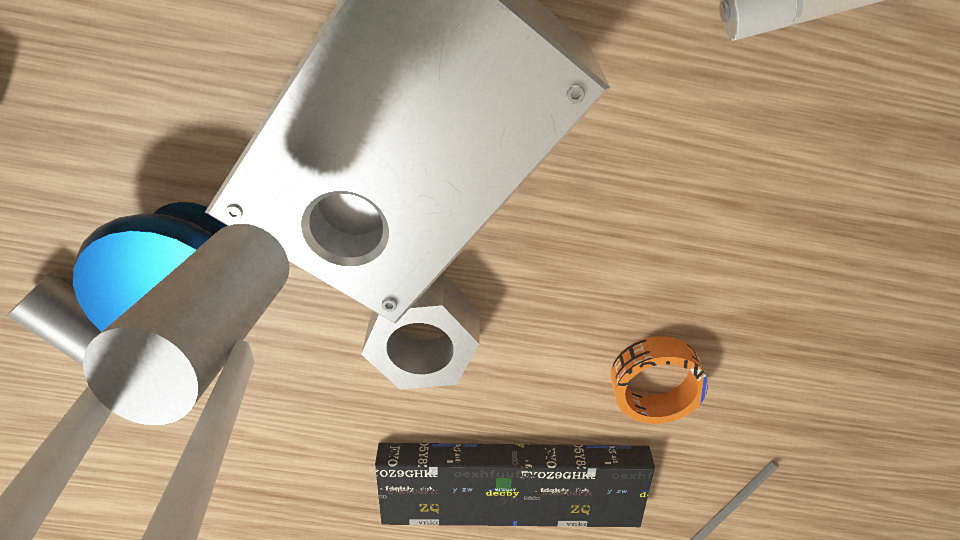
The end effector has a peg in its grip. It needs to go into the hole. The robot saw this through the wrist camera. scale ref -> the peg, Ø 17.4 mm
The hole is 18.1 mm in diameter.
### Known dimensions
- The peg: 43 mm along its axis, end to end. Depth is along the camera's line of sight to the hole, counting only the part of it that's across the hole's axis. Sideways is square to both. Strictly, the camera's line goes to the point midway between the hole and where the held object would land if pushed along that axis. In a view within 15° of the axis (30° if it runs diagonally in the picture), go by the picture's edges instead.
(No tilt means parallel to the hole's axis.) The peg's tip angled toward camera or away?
away
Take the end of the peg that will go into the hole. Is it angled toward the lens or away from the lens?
Away from the lens
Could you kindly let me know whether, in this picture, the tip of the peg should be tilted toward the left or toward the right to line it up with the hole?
The tip should be tilted toward the left.
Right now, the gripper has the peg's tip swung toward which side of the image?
Right
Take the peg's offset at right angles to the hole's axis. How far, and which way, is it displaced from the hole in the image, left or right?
16.7 mm left
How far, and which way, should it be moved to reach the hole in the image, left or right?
16.7 mm right
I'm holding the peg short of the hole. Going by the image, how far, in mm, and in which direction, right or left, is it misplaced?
16.7 mm, left
